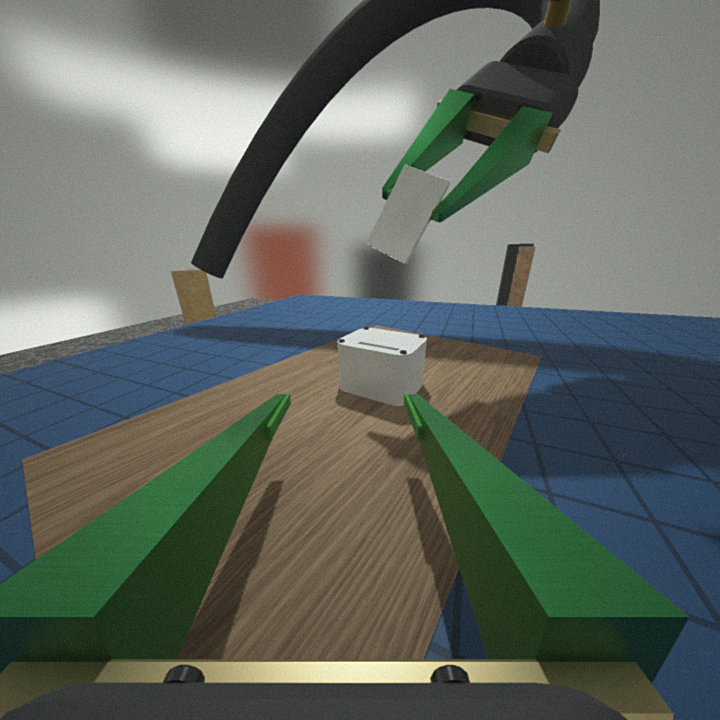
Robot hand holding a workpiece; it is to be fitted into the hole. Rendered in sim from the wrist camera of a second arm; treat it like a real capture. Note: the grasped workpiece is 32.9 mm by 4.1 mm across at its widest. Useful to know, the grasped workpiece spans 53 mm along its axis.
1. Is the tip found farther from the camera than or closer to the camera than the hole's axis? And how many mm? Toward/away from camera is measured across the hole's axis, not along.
Unclear from this view: probably between 4 mm farther and 14 mm farther. I'd look again from closer, or from another side.

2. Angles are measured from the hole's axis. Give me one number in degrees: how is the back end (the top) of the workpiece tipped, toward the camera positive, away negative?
-6°

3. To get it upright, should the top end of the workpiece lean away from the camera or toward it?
toward

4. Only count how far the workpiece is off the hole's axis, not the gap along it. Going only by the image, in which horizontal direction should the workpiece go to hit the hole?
Leftward

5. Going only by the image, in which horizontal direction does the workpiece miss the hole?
Rightward

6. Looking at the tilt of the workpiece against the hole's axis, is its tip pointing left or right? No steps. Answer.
Left

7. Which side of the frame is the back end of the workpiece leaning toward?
Right

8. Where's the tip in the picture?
[385, 253]

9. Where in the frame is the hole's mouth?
[378, 346]

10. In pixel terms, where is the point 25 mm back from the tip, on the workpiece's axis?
[404, 217]

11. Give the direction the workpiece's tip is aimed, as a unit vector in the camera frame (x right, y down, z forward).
[-0.46, 0.83, 0.30]

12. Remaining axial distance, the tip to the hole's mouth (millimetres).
65 mm

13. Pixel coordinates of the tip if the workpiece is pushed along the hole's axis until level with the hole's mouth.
[383, 342]

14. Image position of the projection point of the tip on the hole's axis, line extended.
[379, 254]
